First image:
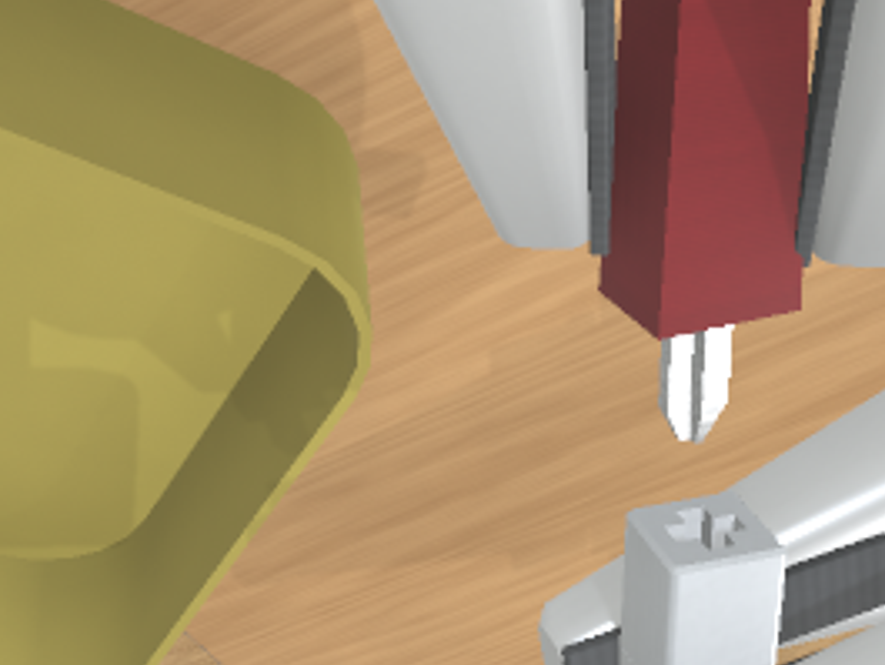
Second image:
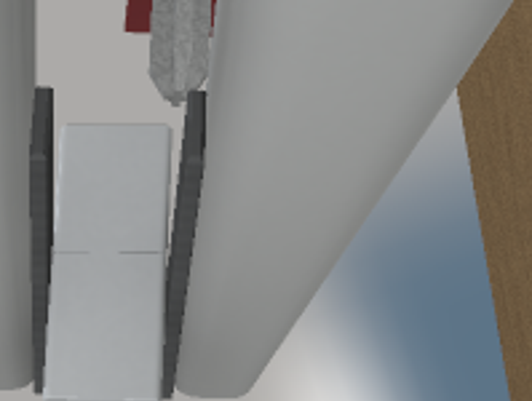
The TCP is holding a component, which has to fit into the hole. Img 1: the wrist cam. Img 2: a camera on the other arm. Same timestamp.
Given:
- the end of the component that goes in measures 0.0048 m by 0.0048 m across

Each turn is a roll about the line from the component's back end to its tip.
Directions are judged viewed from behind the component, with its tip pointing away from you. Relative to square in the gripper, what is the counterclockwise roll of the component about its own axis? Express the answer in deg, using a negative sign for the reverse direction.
31
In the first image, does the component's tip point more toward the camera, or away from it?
away
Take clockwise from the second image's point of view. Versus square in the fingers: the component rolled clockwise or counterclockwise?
clockwise
